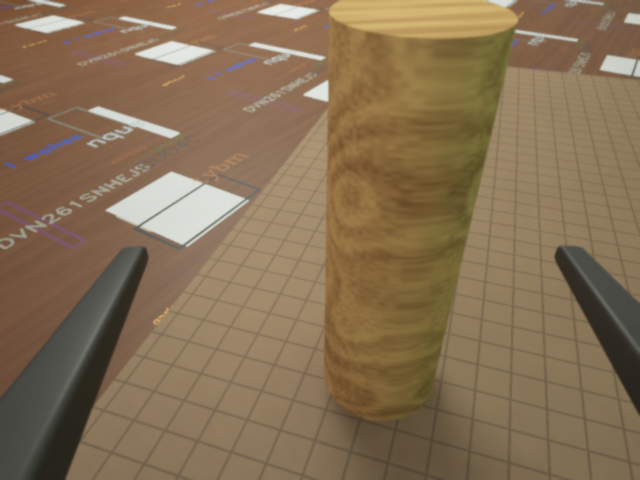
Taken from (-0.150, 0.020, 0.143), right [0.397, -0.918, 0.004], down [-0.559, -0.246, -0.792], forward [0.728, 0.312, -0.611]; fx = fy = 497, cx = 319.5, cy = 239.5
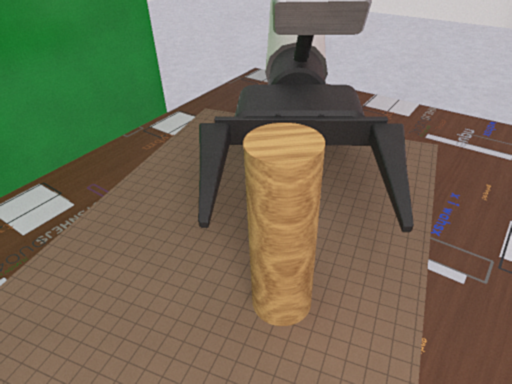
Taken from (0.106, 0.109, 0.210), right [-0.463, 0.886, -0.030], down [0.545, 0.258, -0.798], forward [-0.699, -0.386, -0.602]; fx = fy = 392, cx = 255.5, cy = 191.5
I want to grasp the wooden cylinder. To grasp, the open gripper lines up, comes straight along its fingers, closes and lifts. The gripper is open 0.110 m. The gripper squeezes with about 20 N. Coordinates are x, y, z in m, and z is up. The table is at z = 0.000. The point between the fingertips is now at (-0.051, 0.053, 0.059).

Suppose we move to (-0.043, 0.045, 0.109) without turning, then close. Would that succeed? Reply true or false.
true
